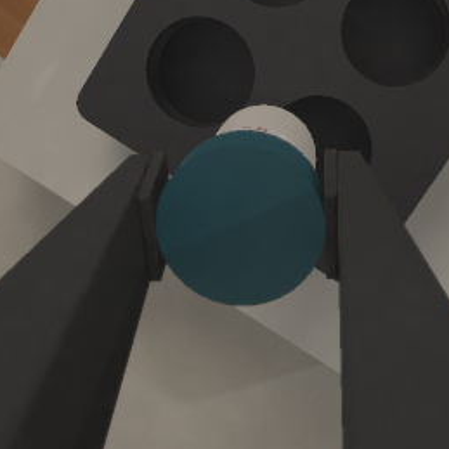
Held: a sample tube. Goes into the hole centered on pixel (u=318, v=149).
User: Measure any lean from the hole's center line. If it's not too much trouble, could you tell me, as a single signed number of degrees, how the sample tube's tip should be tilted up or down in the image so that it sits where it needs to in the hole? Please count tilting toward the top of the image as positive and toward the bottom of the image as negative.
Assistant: -7°
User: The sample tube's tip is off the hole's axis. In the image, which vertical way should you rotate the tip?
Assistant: Down
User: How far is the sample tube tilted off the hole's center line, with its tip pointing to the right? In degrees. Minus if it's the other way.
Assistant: -1
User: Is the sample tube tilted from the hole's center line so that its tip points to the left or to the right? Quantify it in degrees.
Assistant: left, 1°
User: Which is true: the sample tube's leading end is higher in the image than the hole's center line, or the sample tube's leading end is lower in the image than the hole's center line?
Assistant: lower
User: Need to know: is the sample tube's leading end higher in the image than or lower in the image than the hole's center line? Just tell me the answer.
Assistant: lower
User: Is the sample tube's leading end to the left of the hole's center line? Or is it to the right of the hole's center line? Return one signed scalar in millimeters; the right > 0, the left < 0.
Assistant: -13
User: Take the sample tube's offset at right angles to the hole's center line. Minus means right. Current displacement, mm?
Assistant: 13 mm
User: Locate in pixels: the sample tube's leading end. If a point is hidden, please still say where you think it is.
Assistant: [264, 155]
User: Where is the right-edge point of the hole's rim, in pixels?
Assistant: [372, 149]
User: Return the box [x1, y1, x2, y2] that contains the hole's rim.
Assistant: [264, 95, 372, 202]
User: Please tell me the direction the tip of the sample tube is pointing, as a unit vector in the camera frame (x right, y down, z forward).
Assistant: [0.00, -0.29, 0.96]
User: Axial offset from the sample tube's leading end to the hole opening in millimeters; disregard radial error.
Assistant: Unclear when looking along the axis: probably 0 to 15 mm. A look from the side would settle it.
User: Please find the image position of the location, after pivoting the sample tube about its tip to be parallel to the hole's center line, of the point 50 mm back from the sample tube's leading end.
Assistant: [239, 183]
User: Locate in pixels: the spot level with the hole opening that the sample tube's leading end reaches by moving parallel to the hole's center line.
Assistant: [266, 153]
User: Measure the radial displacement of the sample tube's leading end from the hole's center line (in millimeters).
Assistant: 13 mm
